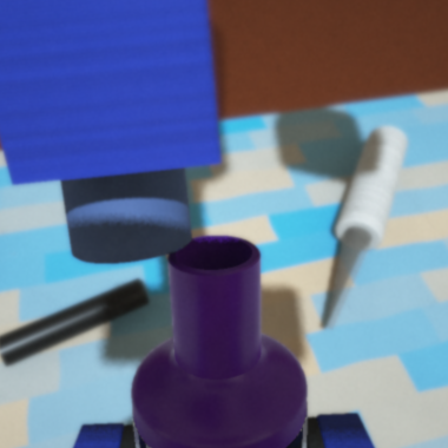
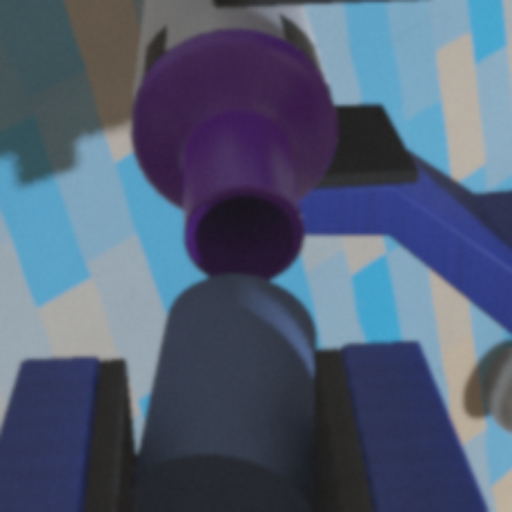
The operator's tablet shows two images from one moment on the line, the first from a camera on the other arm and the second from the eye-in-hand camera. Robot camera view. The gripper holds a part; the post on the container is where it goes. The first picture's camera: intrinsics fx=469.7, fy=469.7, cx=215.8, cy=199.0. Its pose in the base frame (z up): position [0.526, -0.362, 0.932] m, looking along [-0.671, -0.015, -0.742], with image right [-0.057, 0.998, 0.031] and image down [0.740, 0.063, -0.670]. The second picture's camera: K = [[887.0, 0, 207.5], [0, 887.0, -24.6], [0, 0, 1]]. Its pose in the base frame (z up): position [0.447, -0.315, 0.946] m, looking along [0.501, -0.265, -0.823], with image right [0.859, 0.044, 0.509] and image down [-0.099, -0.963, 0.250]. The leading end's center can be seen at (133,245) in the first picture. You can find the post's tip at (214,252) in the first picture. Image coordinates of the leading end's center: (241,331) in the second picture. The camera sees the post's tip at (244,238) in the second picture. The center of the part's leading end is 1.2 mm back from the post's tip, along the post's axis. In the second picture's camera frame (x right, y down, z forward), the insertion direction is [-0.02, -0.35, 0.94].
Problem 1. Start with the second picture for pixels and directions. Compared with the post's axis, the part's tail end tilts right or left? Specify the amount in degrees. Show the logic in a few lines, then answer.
Leading end at (241,331)
10 mm back along its center line: (231,416)
If it were straight, that would be at (247,412)
The difference has a component of 16.0 px left
At about 11.24 px/mm, that's 16.0 / 11.24 = 1.4 mm
Its tail end leans asin(1.4 / 10) = 8° that way, so its leading end points right
=> left, 8 degrees
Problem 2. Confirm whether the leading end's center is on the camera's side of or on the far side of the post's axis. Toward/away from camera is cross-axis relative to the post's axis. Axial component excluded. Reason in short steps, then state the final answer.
The second picture: leading end at (241,331), post at (244,238)
The first picture: leading end at (133,245), post at (214,252)
Let g be the gap along the axis, d the offset away from the second picture's camera, and s the offset to the right in the second picture
s ≈ -1.1 mm
In the second picture it looks 8.8 mm out along the axis: 0.6 g + 0.8 d + 0.01 s = 8.8
In the first picture it looks 1.3 mm out along the axis: 0.91 g - 0.03 d - 0.42 s = 1.3
Solving: g = 1.3 mm, d = 10.1 mm
=> far side
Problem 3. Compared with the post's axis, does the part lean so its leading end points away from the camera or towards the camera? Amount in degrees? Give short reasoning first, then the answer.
Leading end at (241,331)
10 mm back along its center line: (231,416)
If it were straight, that would be at (247,412)
The difference has a component of 3.8 px away from the camera
At about 8.57 px/mm, that's 3.8 / 8.57 = 0.4 mm
Its tail end leans asin(0.4 / 10) = 2° that way, so its leading end points towards the camera
=> towards, 2 degrees
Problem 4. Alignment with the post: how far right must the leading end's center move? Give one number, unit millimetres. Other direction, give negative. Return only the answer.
+1.1
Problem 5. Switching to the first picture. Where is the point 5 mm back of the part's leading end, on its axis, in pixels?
(128,206)
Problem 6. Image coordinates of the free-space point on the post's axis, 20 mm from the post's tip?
(208,90)
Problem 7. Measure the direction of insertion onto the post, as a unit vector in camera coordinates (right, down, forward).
[0.03, 0.95, 0.32]
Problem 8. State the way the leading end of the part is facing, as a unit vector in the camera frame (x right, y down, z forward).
[0.09, 0.98, 0.18]
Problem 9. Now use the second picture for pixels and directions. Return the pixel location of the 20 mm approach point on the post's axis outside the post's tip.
(260,404)
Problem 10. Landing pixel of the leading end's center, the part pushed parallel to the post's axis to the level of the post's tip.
(240,322)
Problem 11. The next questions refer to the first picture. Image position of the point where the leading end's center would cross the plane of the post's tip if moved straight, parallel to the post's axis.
(134,254)
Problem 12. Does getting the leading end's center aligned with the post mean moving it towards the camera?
yes
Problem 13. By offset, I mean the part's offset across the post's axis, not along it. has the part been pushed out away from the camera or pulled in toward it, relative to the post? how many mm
pushed out away from the camera, 1.3 mm
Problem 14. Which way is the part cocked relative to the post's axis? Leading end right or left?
right
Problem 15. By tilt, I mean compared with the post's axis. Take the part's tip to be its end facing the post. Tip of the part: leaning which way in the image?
Right
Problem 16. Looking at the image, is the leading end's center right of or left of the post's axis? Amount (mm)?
left, 10.1 mm
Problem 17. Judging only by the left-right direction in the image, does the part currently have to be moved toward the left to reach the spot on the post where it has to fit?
No
